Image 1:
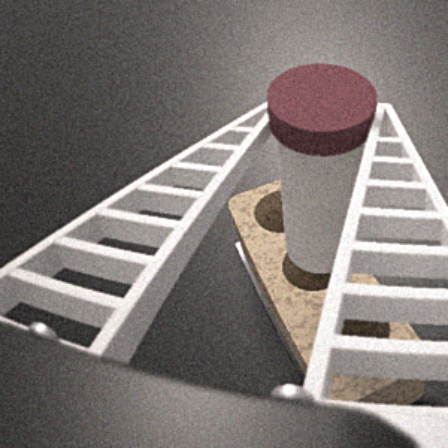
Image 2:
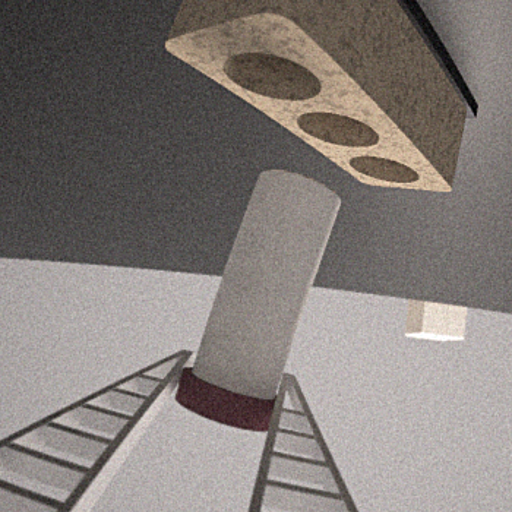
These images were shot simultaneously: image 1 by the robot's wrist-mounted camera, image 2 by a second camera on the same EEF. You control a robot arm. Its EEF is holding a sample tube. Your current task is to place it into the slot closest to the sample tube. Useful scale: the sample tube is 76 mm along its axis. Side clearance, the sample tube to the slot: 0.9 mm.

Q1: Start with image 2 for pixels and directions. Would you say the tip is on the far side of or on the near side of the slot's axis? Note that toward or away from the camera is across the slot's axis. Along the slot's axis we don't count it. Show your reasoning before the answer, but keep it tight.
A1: Image 2: tip at [301, 186], slot at [337, 130]
Image 1: tip at [320, 246], slot at [314, 264]
Let g be the gap along the axis, d the offset away from image 2's camera, and s the offset to the right in image 2
s ≈ -7.1 mm
In image 2 it looks 20.2 mm out along the axis: 0.93 g + 0.36 d + 0.01 s = 20.2
In image 1 it looks 6.9 mm out along the axis: 0.6 g + 0.75 d + 0.28 s = 6.9
Solving: g = 24.9 mm, d = -8.1 mm
Final answer: Near side
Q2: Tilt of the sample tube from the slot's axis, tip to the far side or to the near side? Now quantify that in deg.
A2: Far side, 2°
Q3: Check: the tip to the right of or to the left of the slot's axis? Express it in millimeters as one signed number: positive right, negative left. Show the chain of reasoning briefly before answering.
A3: Tip at [301, 186], slot at [337, 130]
Gap along the axis ≈ 25.0 mm
Pushed straight in, it lands at [319, 117]
Its miss has a component of 20.9 px left
Scale that way ≈ 2.96 px/mm
Offset = 20.9 / 2.96 = 7.1 mm
Final answer: -7.1
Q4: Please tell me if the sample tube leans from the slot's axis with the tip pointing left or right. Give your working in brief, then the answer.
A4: Tip at [301, 186]
50 mm back along its center line: [249, 334]
If it were straight, that would be at [264, 338]
The difference has a component of 15.7 px left
At about 3.17 px/mm, that's 15.7 / 3.17 = 5.0 mm
Its rear end leans asin(5.0 / 50) = 6° that way, so its tip points right
Final answer: Right
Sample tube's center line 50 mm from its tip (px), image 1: [320, 157]
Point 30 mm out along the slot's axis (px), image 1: [306, 220]
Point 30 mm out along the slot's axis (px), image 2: [317, 210]
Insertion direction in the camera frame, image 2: [0.23, -0.97, -0.07]
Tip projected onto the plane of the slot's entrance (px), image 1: [326, 281]
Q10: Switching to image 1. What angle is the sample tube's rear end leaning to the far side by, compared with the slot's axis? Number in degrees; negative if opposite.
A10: -4
